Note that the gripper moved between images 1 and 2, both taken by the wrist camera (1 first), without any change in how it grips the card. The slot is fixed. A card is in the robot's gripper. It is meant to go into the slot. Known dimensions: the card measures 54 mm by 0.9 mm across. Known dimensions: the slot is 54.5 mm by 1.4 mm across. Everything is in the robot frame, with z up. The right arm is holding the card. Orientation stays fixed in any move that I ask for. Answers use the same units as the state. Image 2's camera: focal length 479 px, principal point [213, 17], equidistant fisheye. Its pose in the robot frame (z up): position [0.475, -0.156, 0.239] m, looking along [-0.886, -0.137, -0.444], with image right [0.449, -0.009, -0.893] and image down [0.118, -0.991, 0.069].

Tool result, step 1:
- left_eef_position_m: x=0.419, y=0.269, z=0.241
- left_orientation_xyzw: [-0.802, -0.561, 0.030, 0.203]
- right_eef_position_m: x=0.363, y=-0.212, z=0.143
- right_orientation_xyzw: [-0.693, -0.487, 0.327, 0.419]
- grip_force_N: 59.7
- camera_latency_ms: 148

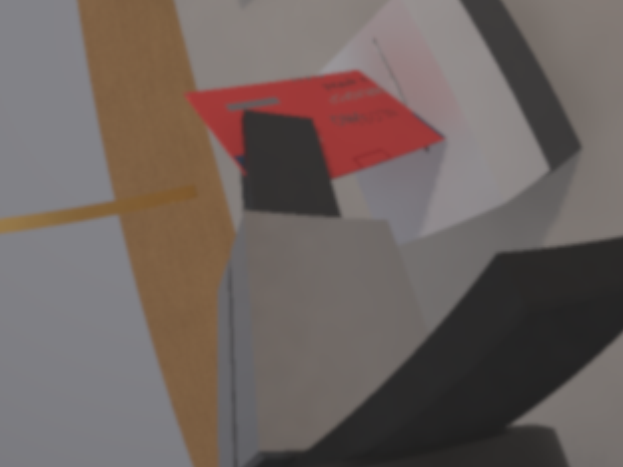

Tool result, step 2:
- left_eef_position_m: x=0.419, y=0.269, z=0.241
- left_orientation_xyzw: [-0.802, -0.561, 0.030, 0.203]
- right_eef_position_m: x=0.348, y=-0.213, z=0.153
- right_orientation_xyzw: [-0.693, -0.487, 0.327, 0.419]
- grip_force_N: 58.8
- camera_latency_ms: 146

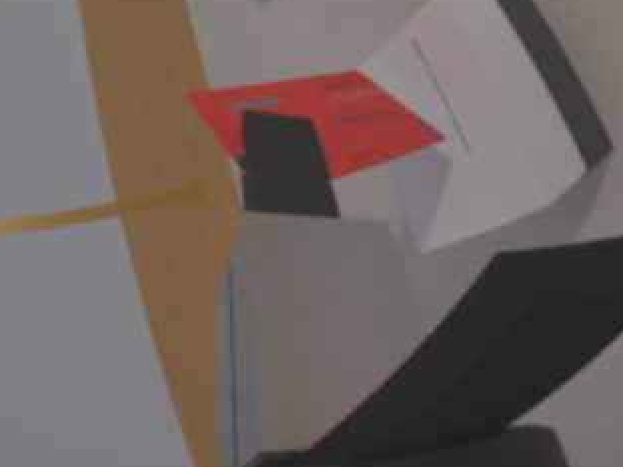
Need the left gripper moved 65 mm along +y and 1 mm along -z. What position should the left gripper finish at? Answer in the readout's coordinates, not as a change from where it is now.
x=0.419, y=0.334, z=0.240
